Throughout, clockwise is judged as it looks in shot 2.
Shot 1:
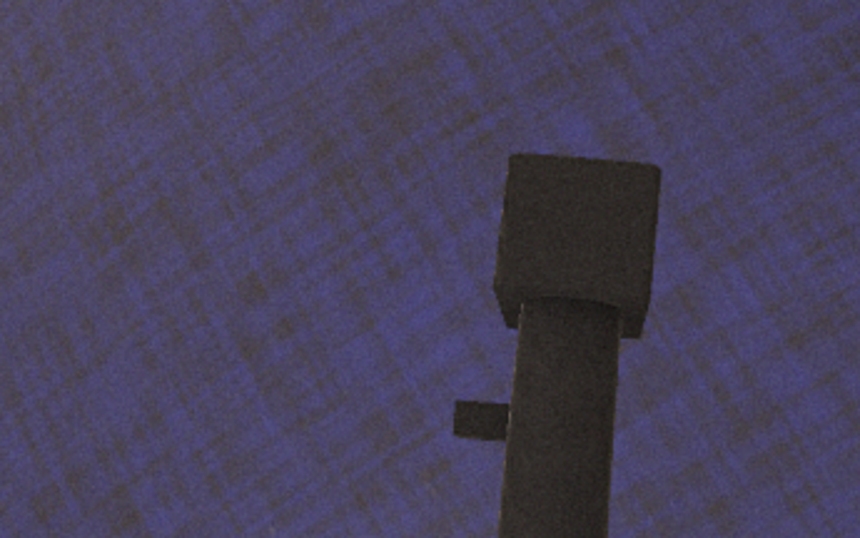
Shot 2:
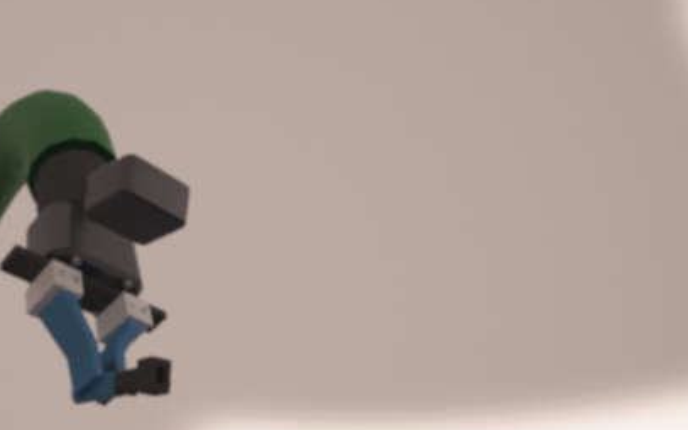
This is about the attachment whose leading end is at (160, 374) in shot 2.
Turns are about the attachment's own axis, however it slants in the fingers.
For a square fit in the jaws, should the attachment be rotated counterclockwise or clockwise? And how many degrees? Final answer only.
clockwise, 7°

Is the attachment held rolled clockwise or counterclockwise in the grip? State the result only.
counterclockwise
